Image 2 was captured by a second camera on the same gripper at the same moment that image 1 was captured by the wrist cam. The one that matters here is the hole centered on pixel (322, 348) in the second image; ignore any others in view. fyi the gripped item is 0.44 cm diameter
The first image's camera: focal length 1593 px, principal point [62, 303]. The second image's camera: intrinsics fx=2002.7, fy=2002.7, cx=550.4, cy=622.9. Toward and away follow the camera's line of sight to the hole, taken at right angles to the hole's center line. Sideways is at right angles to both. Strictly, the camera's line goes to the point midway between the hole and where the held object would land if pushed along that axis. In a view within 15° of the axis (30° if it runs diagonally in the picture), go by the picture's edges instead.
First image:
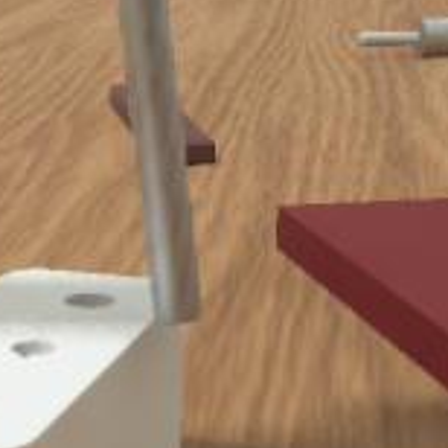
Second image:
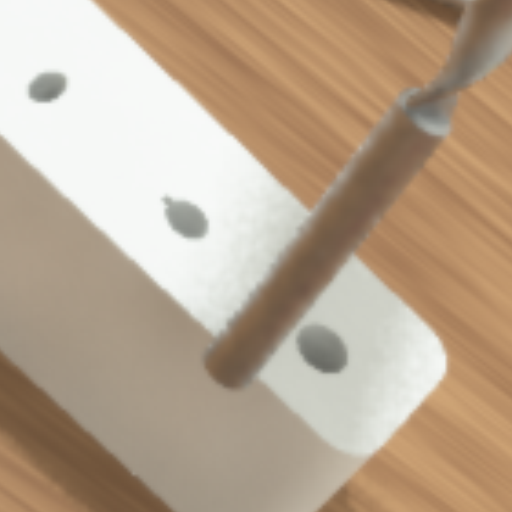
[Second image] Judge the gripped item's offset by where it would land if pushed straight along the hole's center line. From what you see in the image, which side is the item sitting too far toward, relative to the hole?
The left

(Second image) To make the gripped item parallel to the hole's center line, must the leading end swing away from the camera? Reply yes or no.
Yes

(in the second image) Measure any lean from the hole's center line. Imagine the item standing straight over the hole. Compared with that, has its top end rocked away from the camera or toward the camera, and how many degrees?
Away from the camera, 7 degrees.

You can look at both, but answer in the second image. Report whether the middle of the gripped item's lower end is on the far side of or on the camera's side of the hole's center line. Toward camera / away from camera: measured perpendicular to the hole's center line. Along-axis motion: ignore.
Camera's side

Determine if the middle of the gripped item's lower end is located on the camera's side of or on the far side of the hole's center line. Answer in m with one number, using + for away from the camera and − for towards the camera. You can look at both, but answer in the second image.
-0.0095
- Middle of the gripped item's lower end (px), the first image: [179, 318]
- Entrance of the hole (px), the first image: [89, 300]
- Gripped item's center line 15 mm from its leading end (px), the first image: [160, 153]
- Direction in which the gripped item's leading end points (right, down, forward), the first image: [0.13, 0.95, 0.28]
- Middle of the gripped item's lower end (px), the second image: [225, 371]
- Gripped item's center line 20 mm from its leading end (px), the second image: [352, 206]
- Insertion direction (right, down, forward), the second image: [-0.56, 0.43, 0.71]
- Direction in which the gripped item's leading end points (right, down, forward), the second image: [-0.57, 0.52, 0.63]
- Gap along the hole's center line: 0.0004 m
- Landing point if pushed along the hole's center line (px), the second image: [223, 373]
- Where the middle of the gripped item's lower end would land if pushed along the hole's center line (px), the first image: [179, 322]
